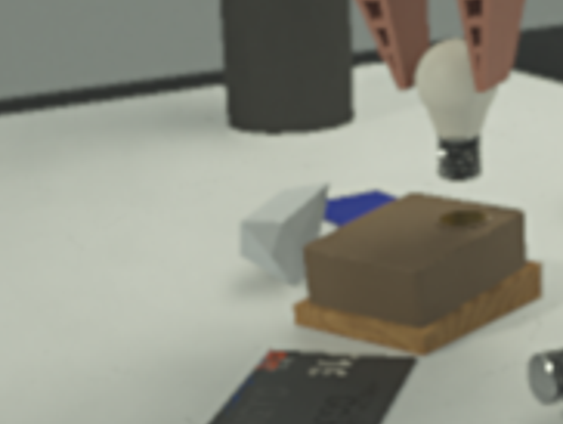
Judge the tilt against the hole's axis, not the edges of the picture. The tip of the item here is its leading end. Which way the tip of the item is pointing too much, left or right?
It points too much to the left.

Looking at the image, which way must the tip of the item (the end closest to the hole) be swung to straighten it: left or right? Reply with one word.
right

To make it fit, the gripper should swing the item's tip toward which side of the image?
Right
